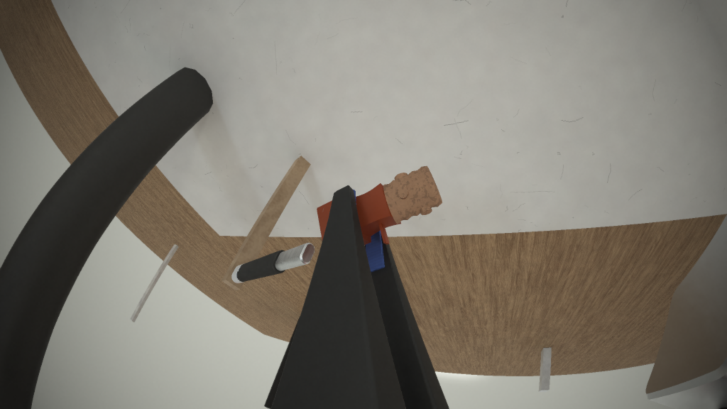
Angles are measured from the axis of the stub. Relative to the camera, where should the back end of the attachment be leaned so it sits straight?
Toward the camera
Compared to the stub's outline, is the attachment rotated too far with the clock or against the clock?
against
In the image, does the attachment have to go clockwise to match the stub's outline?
Yes.
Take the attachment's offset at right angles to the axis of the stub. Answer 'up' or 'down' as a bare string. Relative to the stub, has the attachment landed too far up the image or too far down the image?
up
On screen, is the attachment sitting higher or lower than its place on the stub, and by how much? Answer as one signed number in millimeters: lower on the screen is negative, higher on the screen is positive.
+6.3 mm
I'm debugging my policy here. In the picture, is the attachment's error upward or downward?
Upward
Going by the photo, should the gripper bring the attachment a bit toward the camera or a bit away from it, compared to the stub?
A bit toward the camera, 7.7 mm.
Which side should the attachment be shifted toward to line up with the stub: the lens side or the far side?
the lens side
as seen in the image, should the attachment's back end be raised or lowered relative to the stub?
it should be lowered.
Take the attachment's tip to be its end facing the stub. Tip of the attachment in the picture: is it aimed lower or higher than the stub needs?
lower
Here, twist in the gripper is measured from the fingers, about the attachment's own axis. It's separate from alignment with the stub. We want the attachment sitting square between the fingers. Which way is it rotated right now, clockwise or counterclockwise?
Right now it's rotated counterclockwise, by 19.3°.
